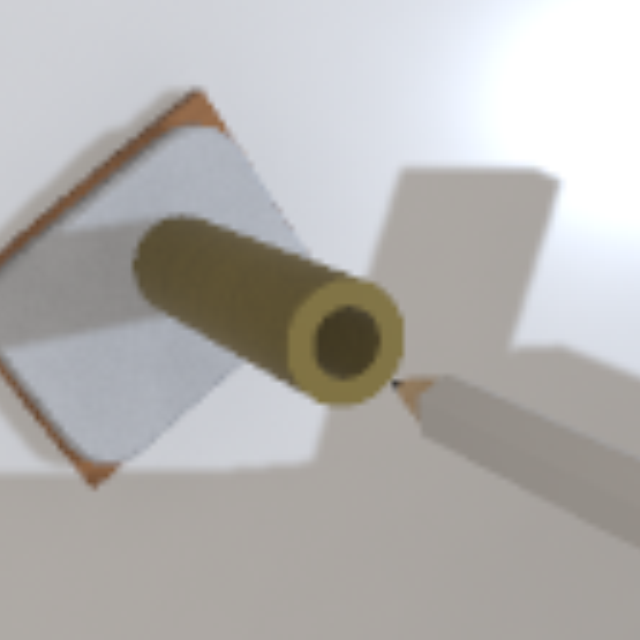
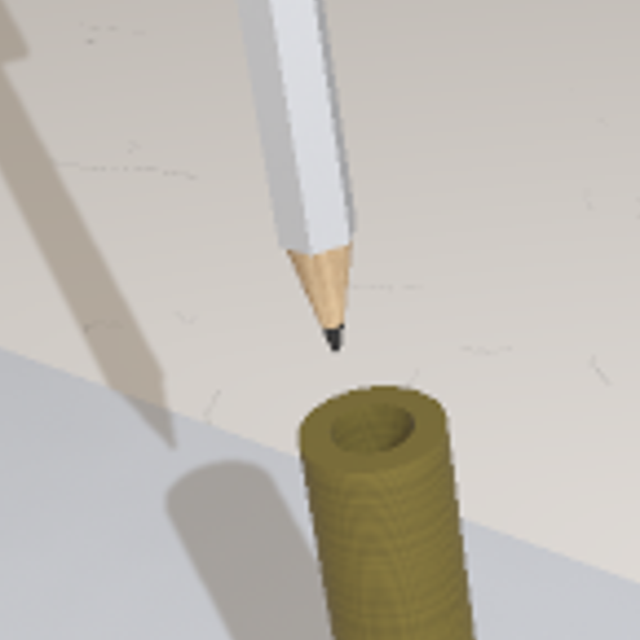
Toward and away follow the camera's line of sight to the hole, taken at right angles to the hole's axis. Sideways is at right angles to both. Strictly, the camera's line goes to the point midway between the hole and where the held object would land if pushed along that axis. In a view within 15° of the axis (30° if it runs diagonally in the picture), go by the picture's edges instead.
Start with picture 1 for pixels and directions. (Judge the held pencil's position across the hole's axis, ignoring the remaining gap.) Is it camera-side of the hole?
No.
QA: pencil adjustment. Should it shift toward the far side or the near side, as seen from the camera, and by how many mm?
Near side, 2.3 mm
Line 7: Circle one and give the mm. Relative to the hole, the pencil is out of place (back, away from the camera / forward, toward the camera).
Back, away from the camera, 2.3 mm
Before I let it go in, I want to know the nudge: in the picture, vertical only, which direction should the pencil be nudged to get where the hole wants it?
Up
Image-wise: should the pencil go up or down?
Up
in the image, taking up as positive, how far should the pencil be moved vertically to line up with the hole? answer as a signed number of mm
+1.7 mm
